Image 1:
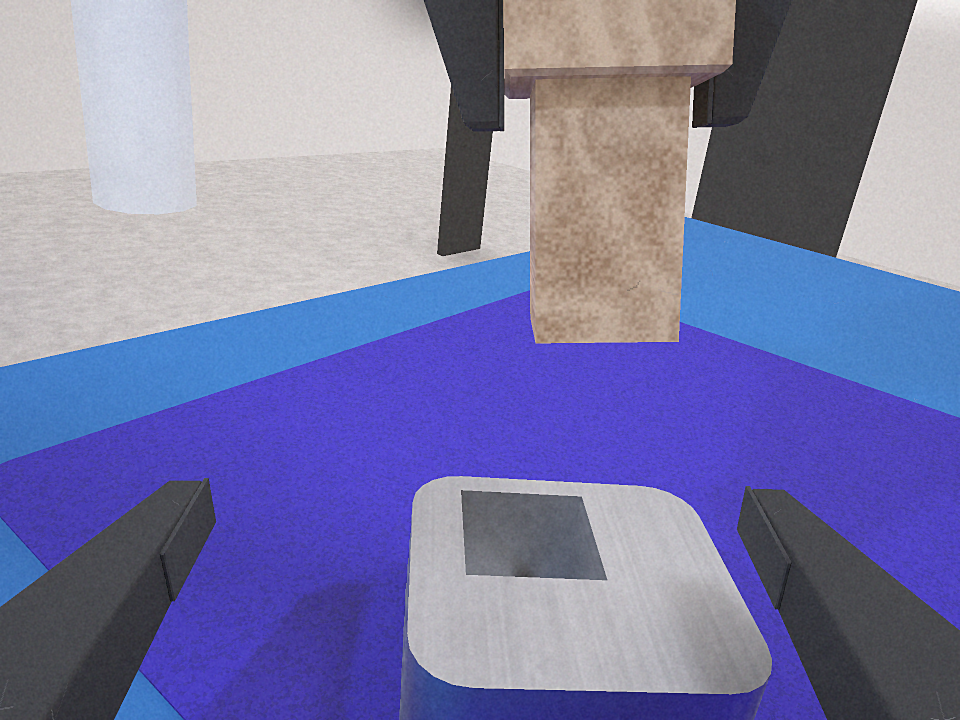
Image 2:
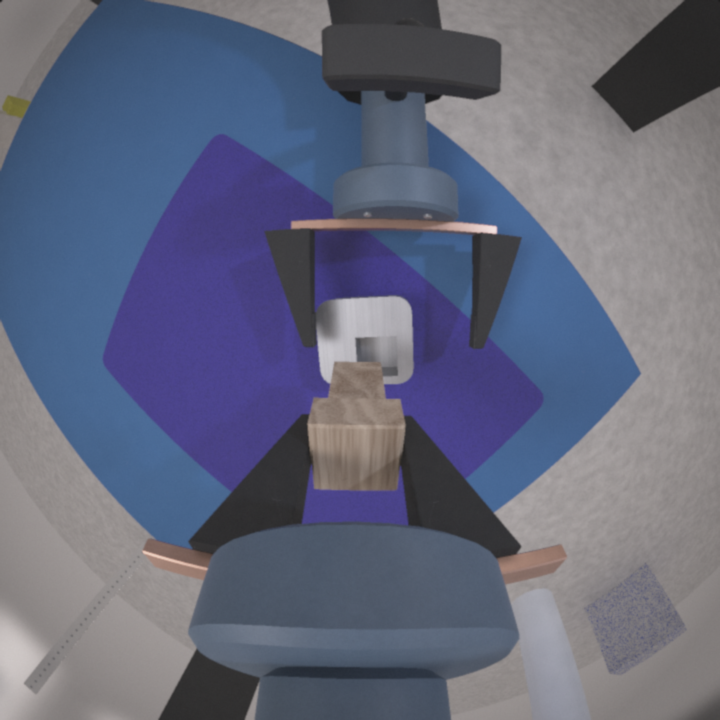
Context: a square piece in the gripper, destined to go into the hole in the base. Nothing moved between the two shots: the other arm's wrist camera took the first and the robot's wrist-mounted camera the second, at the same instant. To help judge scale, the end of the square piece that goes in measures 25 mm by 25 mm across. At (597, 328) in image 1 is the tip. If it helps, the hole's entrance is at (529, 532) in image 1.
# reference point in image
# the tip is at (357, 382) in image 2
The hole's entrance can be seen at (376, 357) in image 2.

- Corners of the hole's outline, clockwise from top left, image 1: (460, 490), (581, 496), (607, 580), (465, 574)
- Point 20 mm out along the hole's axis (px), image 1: (542, 452)
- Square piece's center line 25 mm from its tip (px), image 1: (600, 195)
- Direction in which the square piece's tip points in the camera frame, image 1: [0.02, 0.97, 0.24]
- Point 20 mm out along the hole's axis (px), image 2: (374, 364)
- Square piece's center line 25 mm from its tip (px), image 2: (356, 407)
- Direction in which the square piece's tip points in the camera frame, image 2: [0.00, -0.43, 0.90]
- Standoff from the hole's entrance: 46 mm
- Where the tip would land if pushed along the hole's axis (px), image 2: (366, 361)
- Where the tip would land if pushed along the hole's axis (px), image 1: (561, 525)

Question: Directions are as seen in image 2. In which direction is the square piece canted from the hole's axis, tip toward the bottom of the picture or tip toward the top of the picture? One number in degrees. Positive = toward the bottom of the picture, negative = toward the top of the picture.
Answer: -11

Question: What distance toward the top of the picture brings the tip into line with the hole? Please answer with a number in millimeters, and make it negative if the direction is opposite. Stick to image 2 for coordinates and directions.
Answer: 3

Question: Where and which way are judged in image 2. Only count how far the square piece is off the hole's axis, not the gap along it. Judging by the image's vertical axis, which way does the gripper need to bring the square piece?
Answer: Up

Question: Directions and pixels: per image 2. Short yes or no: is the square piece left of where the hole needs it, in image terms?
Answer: Yes

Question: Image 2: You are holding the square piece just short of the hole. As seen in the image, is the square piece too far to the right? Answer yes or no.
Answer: No

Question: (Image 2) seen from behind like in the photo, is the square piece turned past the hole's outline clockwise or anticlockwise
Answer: clockwise

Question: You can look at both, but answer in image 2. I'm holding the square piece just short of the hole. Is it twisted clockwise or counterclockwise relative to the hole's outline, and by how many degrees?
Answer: Clockwise, 5 degrees.

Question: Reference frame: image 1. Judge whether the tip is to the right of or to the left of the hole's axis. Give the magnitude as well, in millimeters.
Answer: 7 mm right
